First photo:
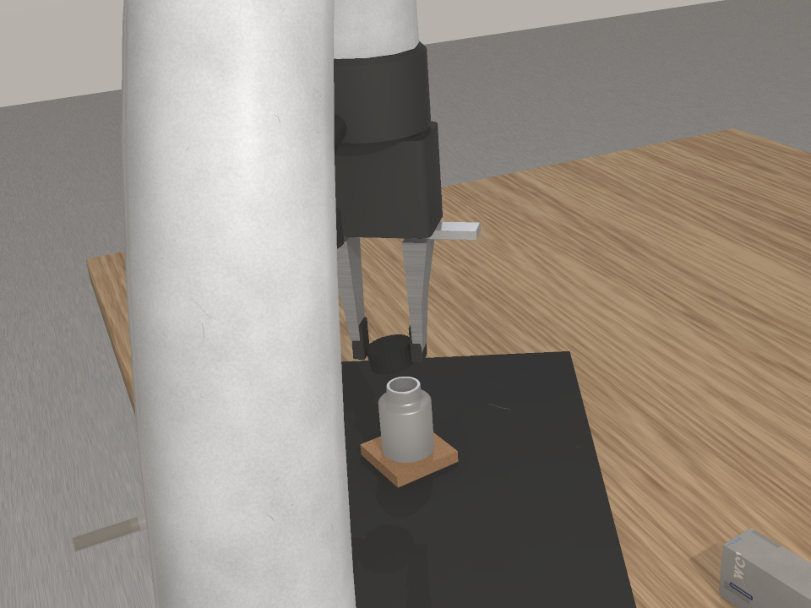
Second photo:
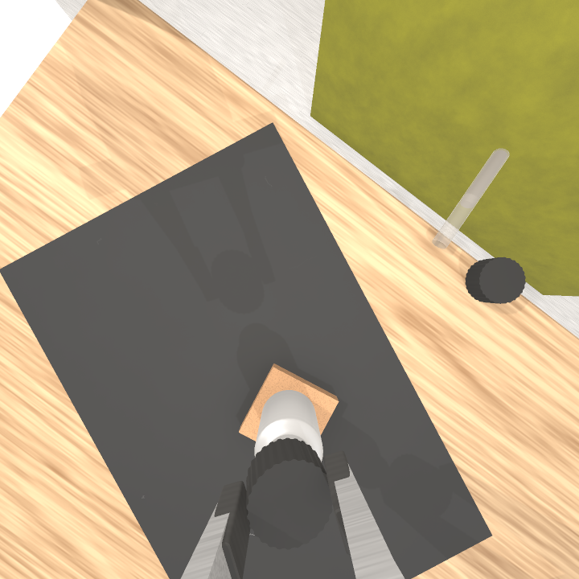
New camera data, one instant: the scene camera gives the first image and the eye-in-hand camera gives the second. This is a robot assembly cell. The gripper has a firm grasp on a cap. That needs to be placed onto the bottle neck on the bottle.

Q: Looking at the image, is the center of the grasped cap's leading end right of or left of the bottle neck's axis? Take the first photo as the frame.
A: Left

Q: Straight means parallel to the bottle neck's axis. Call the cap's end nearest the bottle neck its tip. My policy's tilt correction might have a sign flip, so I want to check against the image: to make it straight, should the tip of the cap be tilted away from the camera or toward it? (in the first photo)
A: The tip should be tilted away from the camera.

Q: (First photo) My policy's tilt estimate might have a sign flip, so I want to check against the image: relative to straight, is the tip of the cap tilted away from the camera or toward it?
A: The tip is tilted toward the camera.

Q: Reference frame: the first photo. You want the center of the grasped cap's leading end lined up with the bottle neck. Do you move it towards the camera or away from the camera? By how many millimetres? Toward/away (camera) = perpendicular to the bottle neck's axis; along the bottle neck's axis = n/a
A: 11.9 mm away

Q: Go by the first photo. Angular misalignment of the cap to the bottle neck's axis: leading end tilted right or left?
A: Right
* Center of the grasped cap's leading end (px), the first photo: (393, 363)
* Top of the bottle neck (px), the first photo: (403, 384)
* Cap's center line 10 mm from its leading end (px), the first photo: (389, 350)
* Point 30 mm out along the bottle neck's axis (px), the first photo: (400, 347)
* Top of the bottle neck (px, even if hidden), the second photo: (288, 468)
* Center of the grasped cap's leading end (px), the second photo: (285, 476)
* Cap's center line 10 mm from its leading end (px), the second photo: (289, 494)
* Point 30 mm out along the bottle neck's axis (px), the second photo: (289, 520)
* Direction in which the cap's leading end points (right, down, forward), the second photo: [-0.17, 0.02, 0.99]
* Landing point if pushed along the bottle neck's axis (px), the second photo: (285, 442)
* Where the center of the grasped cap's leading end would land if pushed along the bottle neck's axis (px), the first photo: (395, 393)

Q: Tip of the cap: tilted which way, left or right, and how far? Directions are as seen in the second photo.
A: 9° to the left

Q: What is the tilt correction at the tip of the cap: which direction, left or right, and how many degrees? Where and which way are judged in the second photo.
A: Right, 9°

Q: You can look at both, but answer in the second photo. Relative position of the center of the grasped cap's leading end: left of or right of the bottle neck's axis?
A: Left
